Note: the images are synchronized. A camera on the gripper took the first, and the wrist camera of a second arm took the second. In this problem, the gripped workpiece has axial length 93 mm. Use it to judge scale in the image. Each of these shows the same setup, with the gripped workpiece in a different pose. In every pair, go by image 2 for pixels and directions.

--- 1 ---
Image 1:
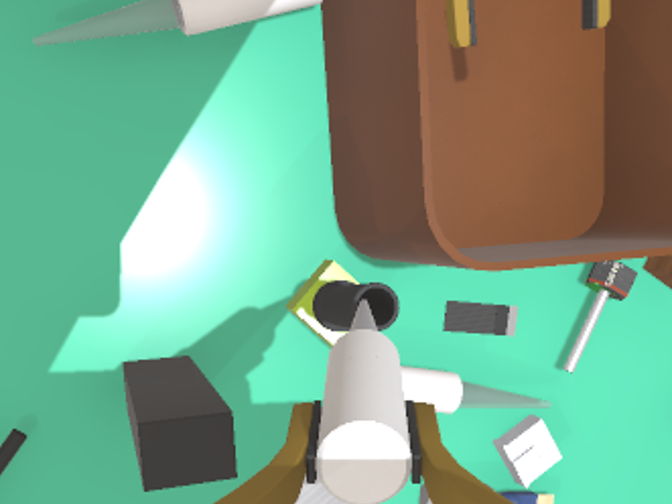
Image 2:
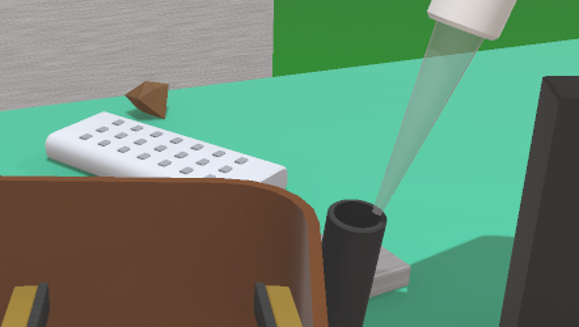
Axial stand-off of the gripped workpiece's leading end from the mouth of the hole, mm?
2 mm

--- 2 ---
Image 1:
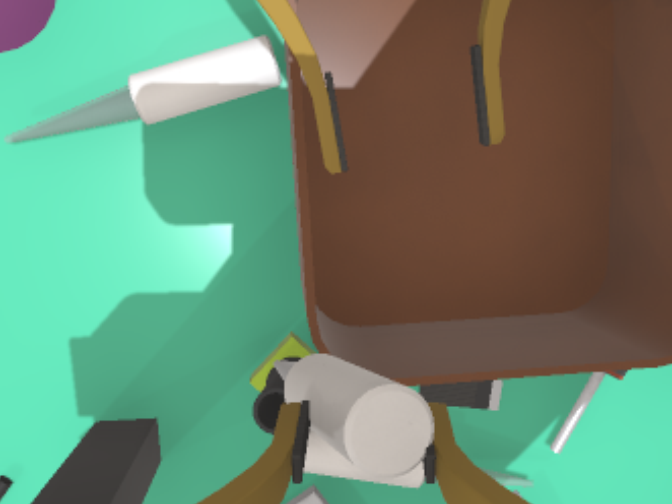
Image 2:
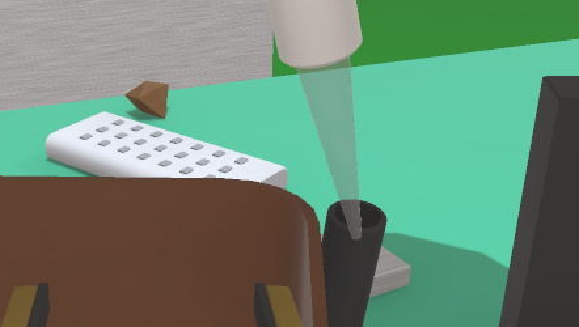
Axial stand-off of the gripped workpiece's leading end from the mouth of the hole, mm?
3 mm

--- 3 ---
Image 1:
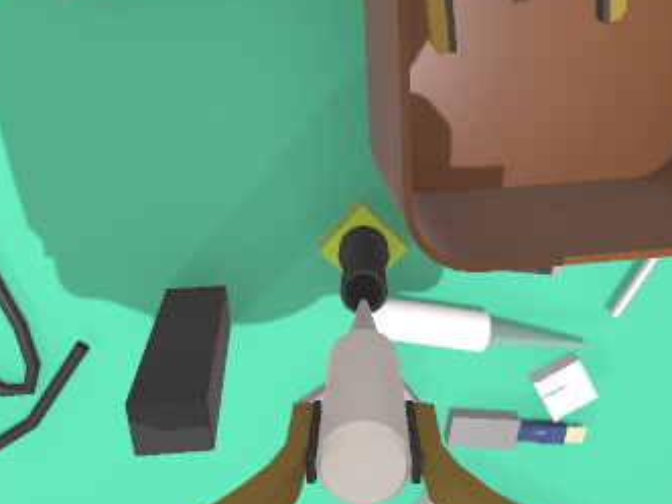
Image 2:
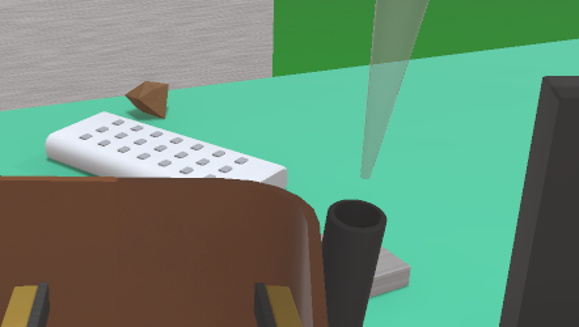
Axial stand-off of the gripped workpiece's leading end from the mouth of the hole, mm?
10 mm

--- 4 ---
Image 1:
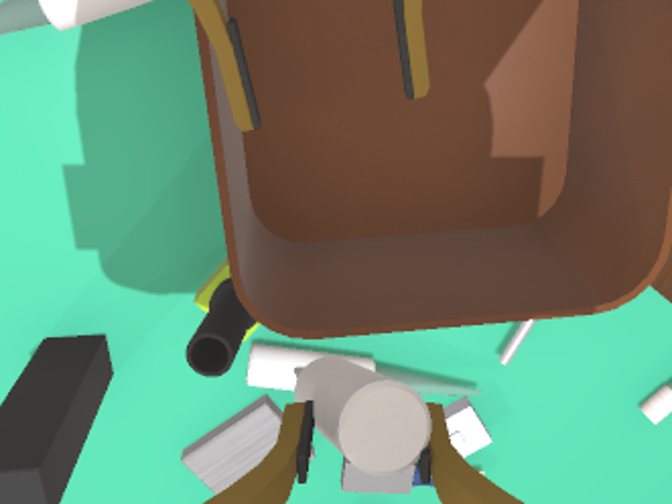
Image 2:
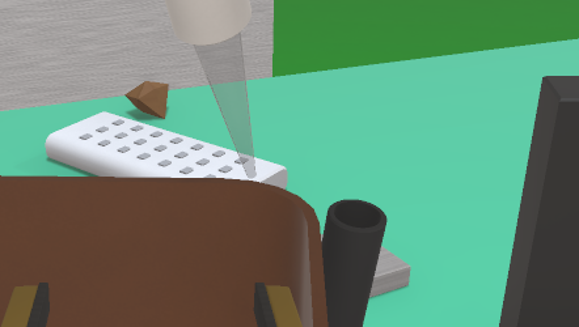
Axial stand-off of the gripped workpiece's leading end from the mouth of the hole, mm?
6 mm

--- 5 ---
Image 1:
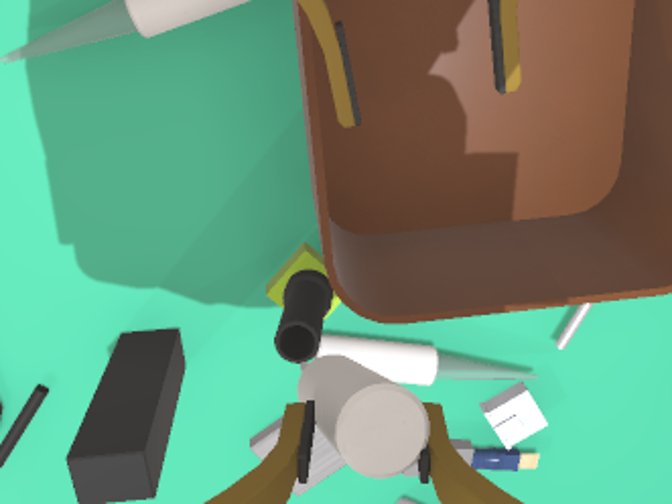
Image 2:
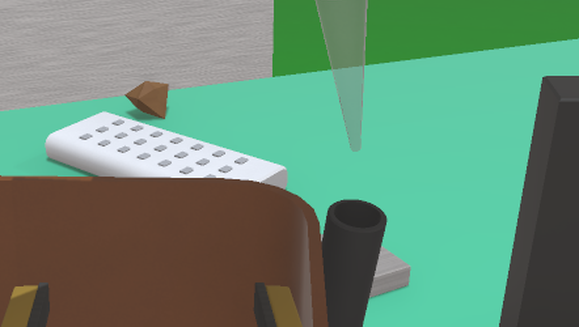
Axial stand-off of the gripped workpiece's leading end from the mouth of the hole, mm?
17 mm
